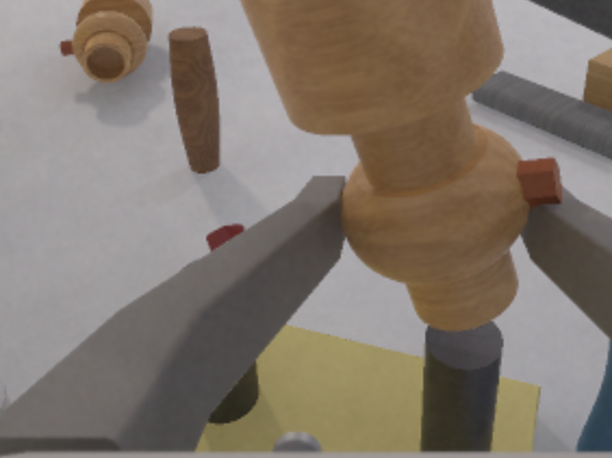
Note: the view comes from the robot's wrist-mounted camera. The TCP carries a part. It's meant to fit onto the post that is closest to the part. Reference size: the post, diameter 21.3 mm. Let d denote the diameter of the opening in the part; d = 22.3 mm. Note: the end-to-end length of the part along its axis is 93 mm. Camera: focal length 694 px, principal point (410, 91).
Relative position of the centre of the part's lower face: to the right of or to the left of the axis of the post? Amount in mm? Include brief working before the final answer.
Lower end at (465, 290), post at (464, 338)
Gap along the axis ≈ 19.3 mm
Pushed straight on, it lands at (461, 345)
Its miss has a component of 2.4 px left
Scale that way ≈ 3.71 px/mm
Offset = 2.4 / 3.71 = 0.6 mm
Final answer: Left, 0.6 mm

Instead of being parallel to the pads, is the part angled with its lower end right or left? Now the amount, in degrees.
Right, 16 deg

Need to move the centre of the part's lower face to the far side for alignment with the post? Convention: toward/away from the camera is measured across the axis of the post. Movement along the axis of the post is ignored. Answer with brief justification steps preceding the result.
Lower end at (465, 290), post at (464, 338)
Gap along the axis ≈ 19.3 mm
Pushed straight on, it lands at (461, 345)
Its miss has a component of 7.0 px to the near side
Scale that way ≈ 2.83 px/mm
Offset = 7.0 / 2.83 = 2.5 mm
Final answer: Yes

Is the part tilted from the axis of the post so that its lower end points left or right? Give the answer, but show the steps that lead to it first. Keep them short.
Lower end at (465, 290)
50 mm back along its center line: (410, 125)
If it were straight, that would be at (478, 120)
The difference has a component of 67.4 px left
At about 4.42 px/mm, that's 67.4 / 4.42 = 15.2 mm
Its upper end leans asin(15.2 / 50) = 18° that way, so its lower end points right
Final answer: Right
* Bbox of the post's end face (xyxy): [425, 309, 503, 369]
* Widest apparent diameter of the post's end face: 78 px
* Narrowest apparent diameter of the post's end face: 59 px
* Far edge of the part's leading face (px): (468, 254)
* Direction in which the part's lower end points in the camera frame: [0.28, 0.87, 0.41]
